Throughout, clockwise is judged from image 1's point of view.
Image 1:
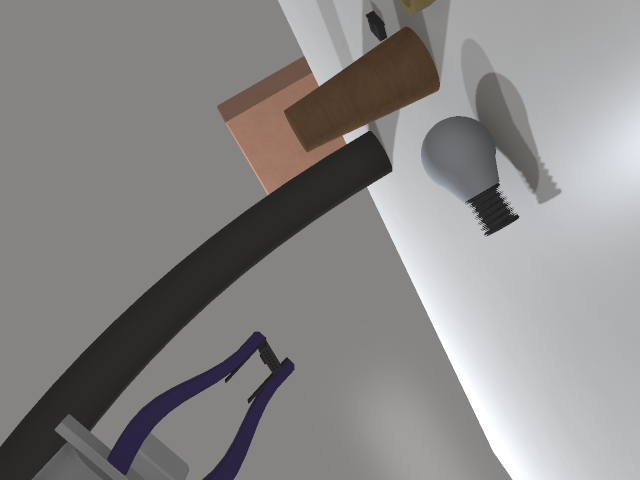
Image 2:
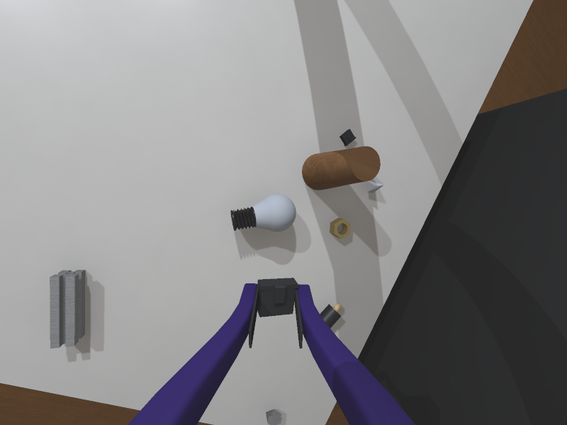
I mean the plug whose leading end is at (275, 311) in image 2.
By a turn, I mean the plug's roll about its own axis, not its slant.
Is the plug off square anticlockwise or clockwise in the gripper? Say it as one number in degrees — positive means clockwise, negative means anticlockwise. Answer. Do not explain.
16
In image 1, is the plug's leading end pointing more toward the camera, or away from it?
toward
